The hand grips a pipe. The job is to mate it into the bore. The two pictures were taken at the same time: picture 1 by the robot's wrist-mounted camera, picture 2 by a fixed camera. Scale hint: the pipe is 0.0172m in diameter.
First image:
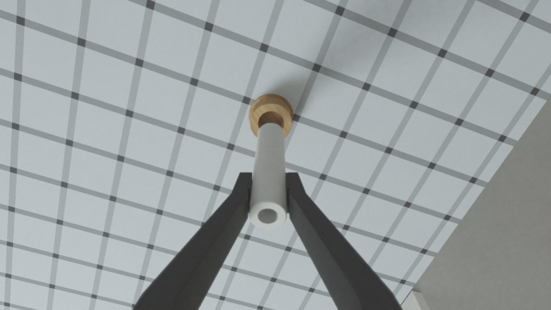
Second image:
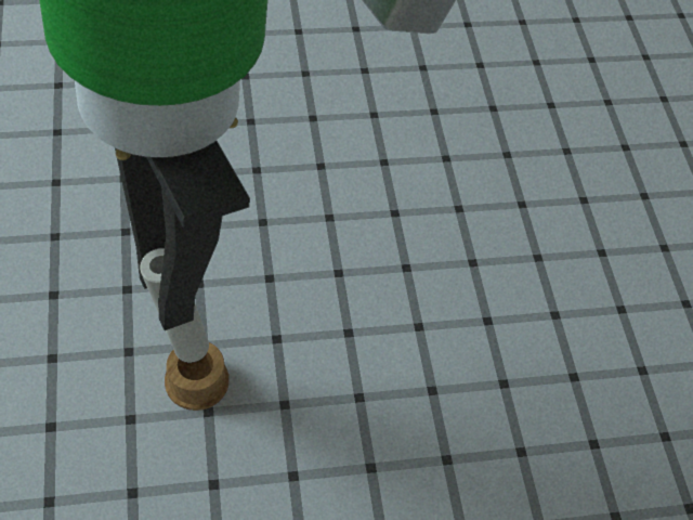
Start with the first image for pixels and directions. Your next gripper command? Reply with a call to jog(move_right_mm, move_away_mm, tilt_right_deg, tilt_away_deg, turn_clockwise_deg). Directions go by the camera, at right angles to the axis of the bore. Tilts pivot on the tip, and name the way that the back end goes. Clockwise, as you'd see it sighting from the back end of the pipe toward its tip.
jog(0.1, -1.0, 1, -7, 0)
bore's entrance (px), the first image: [271, 123]
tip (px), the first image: [270, 134]
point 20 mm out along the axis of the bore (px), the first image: [271, 133]
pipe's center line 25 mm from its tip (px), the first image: [270, 155]
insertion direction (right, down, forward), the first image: [-0.01, -0.41, 0.91]
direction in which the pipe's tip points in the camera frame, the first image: [0.01, -0.53, 0.85]
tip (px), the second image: [191, 346]
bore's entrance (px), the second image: [195, 364]
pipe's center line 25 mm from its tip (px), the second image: [182, 322]
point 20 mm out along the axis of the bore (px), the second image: [193, 344]
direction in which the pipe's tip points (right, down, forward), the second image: [0.04, 0.53, 0.85]
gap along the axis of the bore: 19.2 mm
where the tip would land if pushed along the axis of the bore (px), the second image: [193, 365]
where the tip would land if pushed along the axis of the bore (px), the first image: [270, 125]
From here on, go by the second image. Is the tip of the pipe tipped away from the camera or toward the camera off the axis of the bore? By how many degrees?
away, 1 degree
